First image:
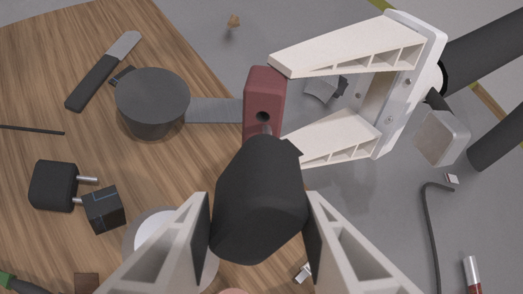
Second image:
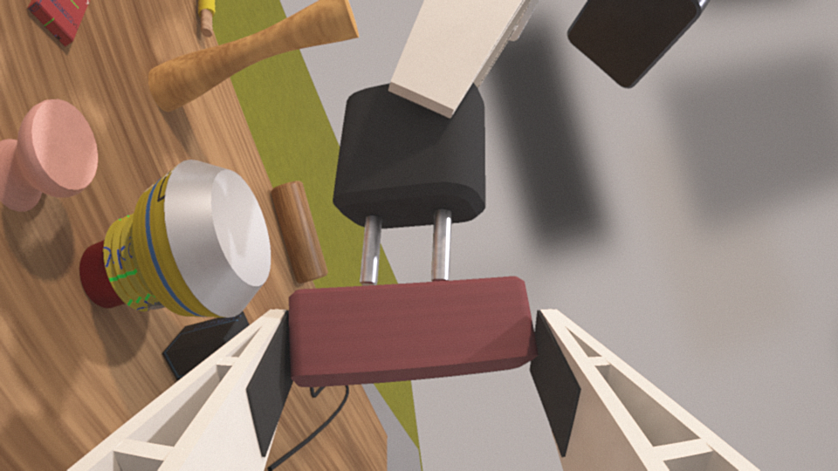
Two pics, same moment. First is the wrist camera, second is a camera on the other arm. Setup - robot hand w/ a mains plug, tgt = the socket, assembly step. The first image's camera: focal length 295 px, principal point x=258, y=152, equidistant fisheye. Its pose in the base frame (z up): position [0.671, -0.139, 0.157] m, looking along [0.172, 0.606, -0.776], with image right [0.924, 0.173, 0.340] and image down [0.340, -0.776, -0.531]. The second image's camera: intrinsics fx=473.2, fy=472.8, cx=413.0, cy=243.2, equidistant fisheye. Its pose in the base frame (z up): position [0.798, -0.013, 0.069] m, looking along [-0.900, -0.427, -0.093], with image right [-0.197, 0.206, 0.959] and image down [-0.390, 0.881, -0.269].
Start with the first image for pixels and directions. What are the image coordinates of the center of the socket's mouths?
x=261, y=132
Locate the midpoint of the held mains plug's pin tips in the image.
x=255, y=142
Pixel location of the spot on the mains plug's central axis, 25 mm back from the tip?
x=255, y=180
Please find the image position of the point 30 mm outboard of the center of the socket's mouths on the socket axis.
x=251, y=184
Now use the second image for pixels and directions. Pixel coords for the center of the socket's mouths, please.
x=421, y=292
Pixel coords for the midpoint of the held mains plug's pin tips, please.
x=403, y=284
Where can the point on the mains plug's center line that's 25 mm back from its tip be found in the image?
x=409, y=189
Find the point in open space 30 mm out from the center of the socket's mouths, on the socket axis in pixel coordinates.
x=408, y=185
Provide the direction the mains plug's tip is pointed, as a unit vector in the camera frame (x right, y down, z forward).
[-0.06, 0.95, -0.30]
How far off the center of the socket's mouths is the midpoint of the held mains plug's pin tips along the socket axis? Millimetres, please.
3.3 mm
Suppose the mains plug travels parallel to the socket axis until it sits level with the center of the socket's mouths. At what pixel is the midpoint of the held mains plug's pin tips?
x=404, y=296
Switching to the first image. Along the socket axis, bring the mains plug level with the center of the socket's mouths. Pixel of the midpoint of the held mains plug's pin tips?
x=256, y=137
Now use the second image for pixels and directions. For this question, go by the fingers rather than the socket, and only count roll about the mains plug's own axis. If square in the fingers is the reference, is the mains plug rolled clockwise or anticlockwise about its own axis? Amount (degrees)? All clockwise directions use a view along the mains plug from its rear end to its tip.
31.9° clockwise
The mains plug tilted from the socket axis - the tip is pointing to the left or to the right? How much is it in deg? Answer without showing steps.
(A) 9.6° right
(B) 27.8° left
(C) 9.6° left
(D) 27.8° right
C
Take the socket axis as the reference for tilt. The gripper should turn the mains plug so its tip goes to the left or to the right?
So the tip goes to the right.
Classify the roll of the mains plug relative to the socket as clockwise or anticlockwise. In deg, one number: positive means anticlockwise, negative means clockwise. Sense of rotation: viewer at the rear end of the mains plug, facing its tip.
-28.2
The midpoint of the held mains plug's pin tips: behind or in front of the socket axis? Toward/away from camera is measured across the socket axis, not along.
Behind
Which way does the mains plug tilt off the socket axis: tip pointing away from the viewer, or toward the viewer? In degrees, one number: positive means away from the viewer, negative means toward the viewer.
6.7
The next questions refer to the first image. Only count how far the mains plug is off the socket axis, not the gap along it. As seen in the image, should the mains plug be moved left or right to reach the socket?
Right
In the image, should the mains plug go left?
No
